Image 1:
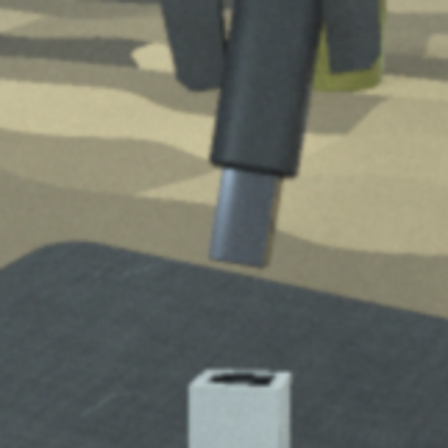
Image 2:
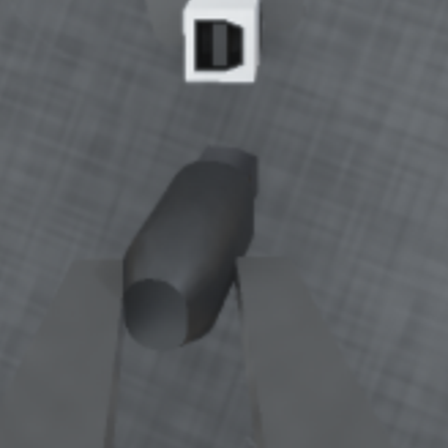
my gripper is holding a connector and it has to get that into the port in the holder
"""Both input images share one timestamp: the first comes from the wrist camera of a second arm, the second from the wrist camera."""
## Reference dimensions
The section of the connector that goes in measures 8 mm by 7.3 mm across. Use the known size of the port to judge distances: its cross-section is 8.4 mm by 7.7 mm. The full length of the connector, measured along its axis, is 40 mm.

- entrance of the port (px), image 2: (219, 45)
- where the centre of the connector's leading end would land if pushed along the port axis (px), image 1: (237, 357)
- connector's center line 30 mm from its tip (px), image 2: (178, 272)
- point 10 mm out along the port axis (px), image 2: (213, 62)
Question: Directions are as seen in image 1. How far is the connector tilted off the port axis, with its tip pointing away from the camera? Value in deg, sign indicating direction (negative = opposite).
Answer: -2.4
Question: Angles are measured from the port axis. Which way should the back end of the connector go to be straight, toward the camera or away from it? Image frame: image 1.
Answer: Toward the camera, by 2.4°.
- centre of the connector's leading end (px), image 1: (238, 263)
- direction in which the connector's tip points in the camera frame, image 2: [0.27, -0.32, 0.91]
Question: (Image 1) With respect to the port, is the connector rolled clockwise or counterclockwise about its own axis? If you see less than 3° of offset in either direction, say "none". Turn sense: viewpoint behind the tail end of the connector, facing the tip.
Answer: none
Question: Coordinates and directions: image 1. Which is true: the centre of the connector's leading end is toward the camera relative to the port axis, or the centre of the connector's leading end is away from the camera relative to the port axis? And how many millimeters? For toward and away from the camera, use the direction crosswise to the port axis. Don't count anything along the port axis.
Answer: away, 16 mm
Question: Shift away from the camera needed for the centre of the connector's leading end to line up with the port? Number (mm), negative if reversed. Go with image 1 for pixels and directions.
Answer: -16
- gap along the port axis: 12 mm
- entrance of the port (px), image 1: (241, 379)
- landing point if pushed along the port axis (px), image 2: (239, 144)
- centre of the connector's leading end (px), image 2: (233, 172)
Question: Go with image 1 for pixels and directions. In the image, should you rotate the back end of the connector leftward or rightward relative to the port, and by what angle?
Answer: Leftward, 8.4°
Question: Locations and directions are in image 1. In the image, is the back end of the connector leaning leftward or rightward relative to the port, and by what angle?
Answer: Rightward, 8.4°
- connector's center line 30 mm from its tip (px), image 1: (275, 34)
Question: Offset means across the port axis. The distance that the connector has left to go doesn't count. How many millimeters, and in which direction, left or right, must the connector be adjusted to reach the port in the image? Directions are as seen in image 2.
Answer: 7 mm, left
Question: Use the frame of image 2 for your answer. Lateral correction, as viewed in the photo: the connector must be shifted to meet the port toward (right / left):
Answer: Left
